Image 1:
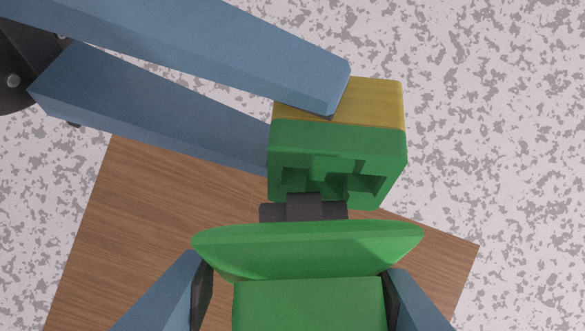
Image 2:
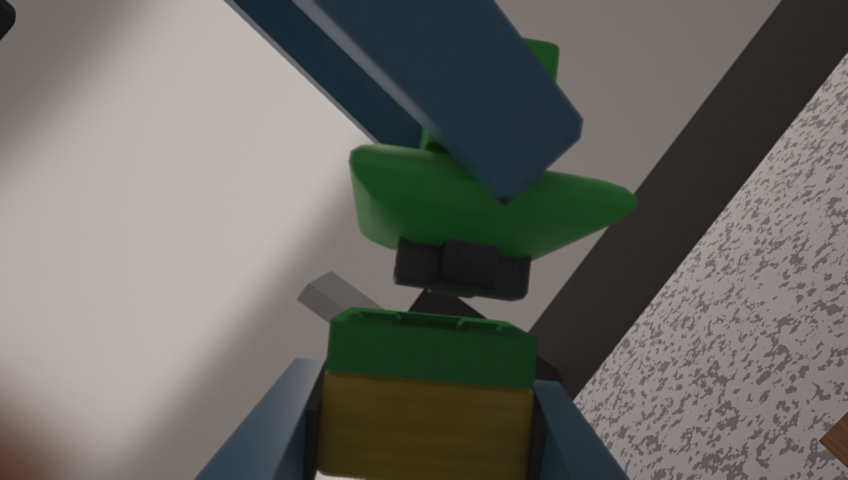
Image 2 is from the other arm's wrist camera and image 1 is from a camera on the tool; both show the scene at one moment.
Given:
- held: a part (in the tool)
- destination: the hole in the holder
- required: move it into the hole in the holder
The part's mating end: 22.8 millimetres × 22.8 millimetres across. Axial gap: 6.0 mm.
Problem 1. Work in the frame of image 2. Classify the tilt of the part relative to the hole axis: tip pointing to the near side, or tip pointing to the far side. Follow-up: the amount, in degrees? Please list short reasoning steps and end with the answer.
If it were straight, the part would be seen about 88° from end-on
It's seen about 95° from end-on
Its tail end leans 95 - 88 = 7° to the far side, so its tip points to the near side
Answer: Near side, 7 deg
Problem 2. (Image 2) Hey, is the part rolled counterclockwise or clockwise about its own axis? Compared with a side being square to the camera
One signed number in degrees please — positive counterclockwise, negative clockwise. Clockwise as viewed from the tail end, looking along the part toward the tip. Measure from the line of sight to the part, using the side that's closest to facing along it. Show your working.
Across its tip, its midline runs from x=395, y=282 to x=517, y=300
Square to the camera, that would run from x=395, y=283 to x=519, y=299
So it's rolled about 8° counterclockwise
Answer: +8
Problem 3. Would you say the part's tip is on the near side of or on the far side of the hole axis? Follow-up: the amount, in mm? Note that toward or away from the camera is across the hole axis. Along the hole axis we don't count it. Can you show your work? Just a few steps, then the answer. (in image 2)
Image 2: tip at x=457, y=291, hole at x=431, y=320
Image 1: tip at x=302, y=206, hole at x=329, y=183
Let g be the gap along the axis, d the offset away from image 2's camera, and s the offset to the right in image 2
s ≈ 4.1 mm
In image 2 it looks 5.4 mm out along the axis: 1.0 g + 0.08 d = 5.4
In image 1 it looks -7.0 mm across the axis (right is positive): 0.98 d - 0.18 s = -7.0
Solving: g = 5.9 mm, d = -6.4 mm
Answer: Near side, 6.4 mm
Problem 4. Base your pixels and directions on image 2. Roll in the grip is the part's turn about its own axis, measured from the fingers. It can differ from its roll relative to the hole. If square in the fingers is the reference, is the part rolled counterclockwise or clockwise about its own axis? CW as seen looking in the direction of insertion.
Counterclockwise
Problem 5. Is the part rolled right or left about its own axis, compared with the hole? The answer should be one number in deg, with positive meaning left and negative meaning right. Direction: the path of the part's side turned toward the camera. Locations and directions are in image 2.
-3
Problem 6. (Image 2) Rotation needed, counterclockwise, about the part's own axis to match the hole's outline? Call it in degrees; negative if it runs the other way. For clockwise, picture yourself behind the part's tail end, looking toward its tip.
-3
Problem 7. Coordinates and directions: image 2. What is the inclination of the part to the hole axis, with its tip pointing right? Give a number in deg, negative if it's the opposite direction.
-2
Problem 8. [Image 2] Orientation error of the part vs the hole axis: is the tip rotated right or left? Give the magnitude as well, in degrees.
Left, 2 deg
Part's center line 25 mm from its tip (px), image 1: x=307, y=304
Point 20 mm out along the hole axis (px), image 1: x=326, y=256
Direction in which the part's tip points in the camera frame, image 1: [-0.04, -0.90, 0.43]
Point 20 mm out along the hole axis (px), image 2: x=441, y=214
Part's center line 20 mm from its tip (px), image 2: x=471, y=182
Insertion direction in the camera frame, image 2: [-0.09, 0.99, -0.06]
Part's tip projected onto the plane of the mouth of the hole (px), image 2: x=453, y=325
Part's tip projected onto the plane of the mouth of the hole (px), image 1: x=303, y=186
